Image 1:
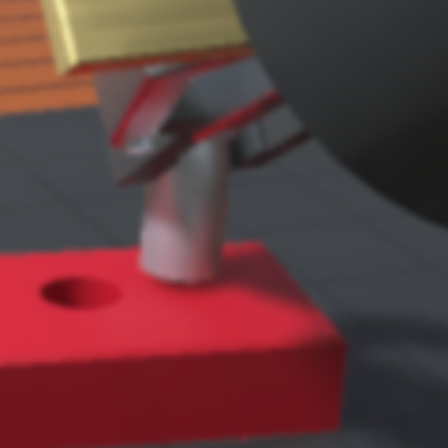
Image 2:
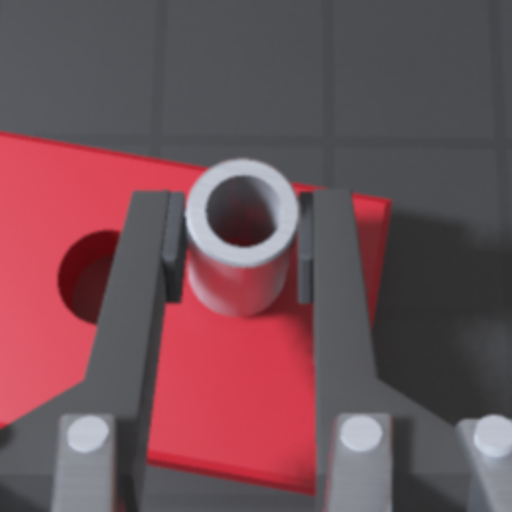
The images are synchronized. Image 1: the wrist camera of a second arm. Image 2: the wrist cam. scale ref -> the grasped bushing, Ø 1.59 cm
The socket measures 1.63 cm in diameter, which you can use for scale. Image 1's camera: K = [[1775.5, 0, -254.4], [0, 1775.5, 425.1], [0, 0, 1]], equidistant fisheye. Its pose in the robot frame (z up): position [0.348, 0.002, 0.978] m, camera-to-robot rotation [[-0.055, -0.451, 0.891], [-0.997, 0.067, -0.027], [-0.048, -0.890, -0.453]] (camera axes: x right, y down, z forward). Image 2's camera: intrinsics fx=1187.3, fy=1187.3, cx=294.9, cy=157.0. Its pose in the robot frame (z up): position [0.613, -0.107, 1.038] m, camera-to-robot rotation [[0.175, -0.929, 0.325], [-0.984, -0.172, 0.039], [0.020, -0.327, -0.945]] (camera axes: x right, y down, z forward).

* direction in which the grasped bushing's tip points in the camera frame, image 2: [-0.08, 0.35, 0.93]
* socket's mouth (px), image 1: [80, 293]
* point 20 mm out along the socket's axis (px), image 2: [89, 246]
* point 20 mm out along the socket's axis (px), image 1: [83, 193]
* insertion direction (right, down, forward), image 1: [0.05, 0.89, 0.45]
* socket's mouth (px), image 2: [106, 277]
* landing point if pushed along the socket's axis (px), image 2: [237, 272]
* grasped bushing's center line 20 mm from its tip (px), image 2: [241, 233]
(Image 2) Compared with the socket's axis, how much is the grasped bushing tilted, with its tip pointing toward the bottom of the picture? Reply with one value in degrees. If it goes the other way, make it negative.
1.3
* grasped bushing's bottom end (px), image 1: [180, 266]
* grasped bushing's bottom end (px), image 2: [237, 269]
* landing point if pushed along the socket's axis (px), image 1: [179, 277]
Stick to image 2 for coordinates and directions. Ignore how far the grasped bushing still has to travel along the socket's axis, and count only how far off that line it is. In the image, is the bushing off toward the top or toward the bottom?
Top
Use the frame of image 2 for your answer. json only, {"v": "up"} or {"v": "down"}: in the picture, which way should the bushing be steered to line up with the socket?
{"v": "down"}
